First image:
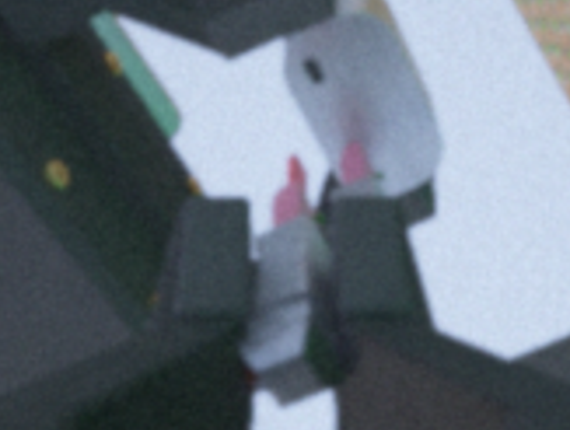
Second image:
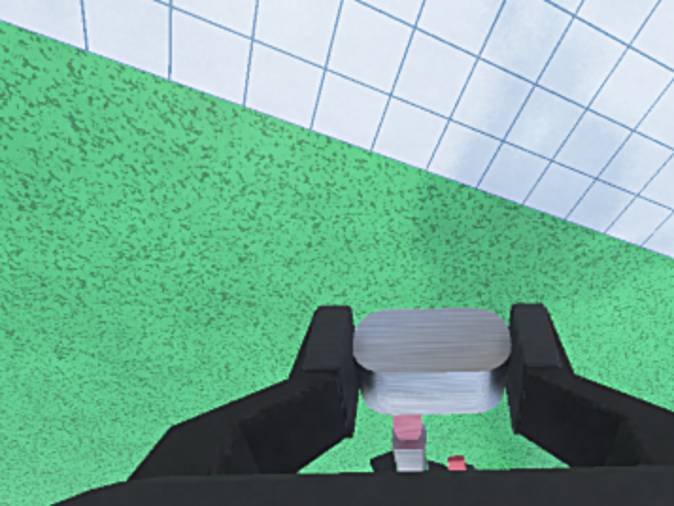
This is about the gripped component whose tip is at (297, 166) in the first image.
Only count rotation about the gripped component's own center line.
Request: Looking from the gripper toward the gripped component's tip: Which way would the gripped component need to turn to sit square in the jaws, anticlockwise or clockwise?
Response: Clockwise
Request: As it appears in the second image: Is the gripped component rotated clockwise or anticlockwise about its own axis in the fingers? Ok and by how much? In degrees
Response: 26° clockwise
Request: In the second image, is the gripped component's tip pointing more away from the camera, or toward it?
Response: Toward
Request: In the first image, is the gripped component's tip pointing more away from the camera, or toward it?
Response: Away
